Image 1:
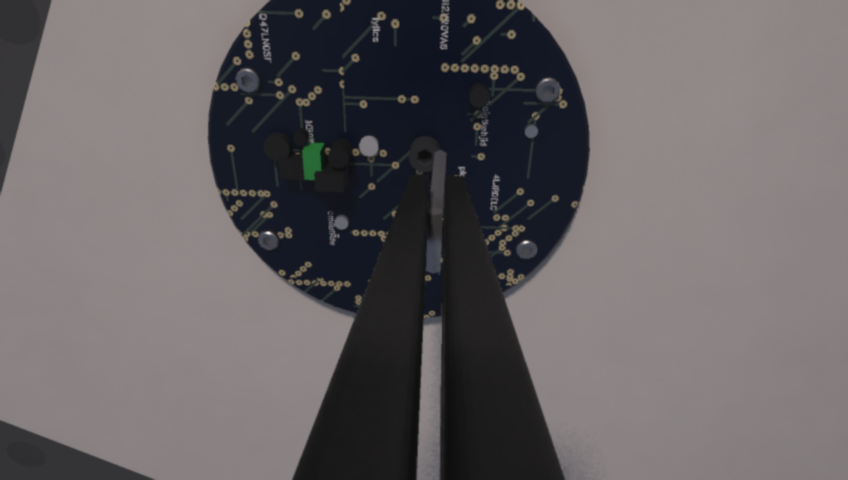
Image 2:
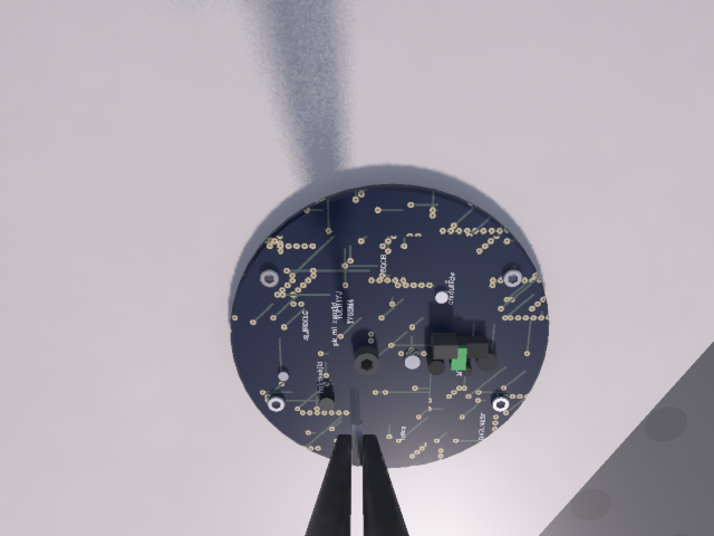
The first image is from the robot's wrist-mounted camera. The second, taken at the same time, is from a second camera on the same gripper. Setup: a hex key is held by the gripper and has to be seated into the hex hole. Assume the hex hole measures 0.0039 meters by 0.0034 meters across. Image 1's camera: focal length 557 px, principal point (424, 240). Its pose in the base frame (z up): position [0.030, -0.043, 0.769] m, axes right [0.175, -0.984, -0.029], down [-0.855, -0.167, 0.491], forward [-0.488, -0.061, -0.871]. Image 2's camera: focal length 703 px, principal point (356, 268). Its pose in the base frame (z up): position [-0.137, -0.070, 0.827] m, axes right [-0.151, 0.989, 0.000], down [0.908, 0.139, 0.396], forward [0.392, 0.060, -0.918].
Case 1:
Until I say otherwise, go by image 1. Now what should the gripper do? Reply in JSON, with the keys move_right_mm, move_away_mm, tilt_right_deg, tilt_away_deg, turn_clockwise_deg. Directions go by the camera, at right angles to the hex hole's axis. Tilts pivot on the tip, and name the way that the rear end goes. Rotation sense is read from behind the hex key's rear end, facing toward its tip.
{"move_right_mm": -3.9, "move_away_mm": 4.1, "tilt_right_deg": 2, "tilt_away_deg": -1, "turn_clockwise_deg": 0}

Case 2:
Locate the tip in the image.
(440, 155)

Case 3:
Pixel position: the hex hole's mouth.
(424, 157)

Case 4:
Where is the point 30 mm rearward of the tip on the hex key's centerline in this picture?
(435, 212)

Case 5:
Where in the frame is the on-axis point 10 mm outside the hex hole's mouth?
(423, 172)

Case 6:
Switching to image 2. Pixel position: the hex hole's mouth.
(366, 364)

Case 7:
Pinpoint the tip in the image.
(354, 391)

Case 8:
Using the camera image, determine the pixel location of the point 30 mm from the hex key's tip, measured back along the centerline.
(357, 451)

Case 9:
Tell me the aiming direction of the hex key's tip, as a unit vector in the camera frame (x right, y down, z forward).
[-0.03, -0.39, 0.92]

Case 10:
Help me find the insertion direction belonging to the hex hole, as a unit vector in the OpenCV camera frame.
[0.00, -0.40, 0.92]

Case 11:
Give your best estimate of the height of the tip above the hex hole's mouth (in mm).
9 mm

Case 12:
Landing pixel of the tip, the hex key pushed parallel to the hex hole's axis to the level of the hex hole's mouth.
(354, 375)

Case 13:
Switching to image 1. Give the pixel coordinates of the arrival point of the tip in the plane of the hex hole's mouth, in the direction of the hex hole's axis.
(440, 143)

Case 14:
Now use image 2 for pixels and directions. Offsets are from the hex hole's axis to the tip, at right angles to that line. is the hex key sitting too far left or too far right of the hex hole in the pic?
too far left

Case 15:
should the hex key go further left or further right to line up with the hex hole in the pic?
further right
